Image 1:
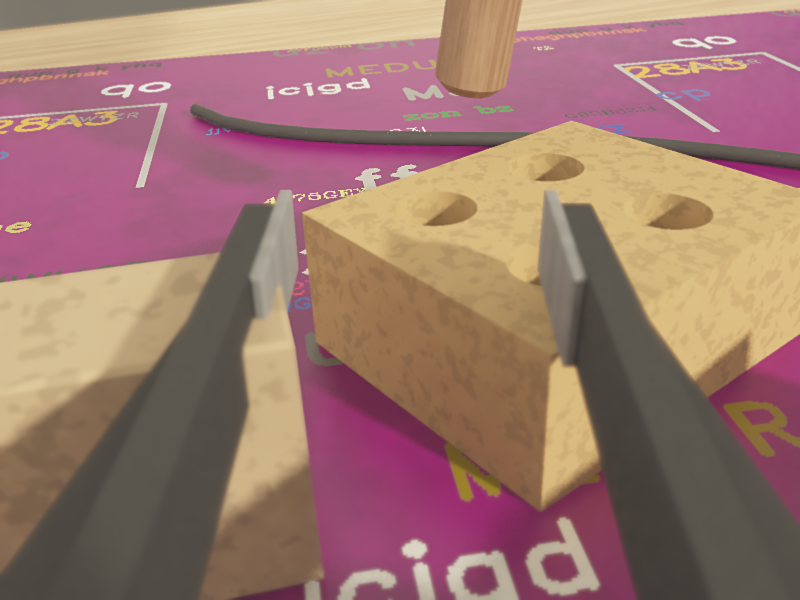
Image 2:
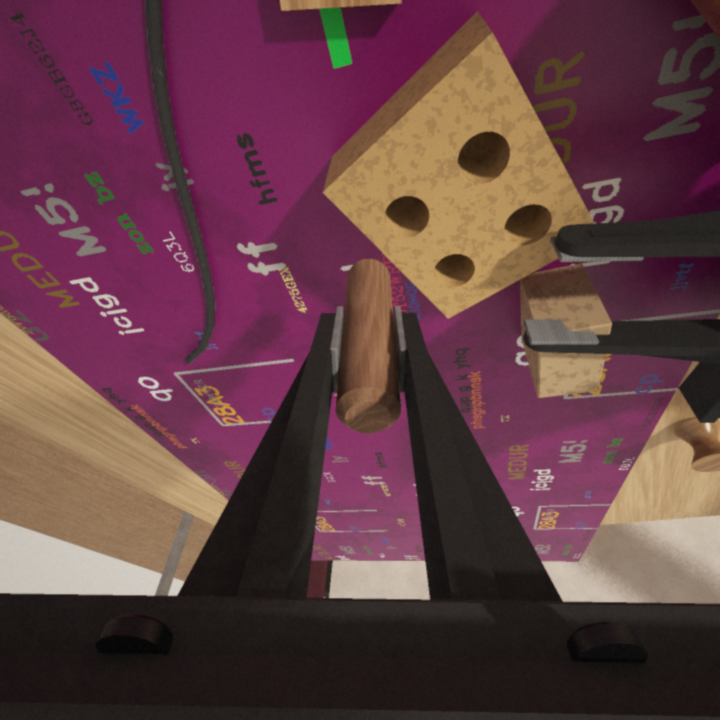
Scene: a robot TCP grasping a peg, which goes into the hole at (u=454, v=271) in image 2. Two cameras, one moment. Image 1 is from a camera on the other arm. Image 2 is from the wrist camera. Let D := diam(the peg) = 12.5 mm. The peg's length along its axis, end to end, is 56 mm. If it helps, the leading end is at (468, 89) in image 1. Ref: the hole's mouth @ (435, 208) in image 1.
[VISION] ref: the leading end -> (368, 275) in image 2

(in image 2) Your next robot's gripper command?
Tilt the peg's tail end 4 degrees left and 9 degrees to the far side, pivoting on its leading end. Move the peg 26.1 mm right and 8.2 mm to the far side. Then push it straight in.
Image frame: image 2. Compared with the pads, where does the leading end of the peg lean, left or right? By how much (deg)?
0 degrees
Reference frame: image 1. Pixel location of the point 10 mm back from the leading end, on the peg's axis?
(478, 31)
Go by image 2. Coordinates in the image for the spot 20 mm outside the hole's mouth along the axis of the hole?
(460, 313)
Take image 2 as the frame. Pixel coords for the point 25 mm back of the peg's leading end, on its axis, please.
(368, 323)
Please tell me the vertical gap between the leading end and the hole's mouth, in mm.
10.5
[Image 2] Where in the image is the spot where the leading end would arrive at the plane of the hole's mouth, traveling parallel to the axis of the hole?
(370, 255)
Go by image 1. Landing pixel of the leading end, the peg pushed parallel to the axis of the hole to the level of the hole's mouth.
(468, 146)
